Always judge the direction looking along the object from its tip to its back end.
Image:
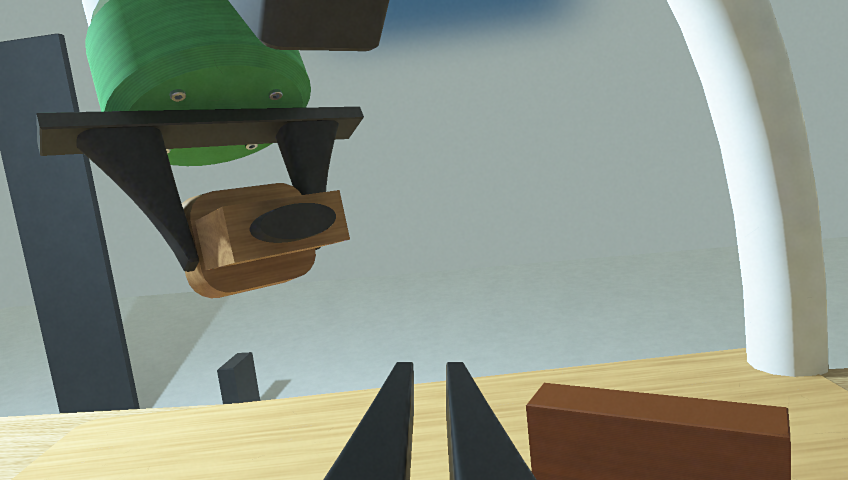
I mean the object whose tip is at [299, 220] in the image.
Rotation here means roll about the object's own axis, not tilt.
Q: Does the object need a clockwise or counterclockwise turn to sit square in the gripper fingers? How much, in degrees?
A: clockwise, 2 degrees
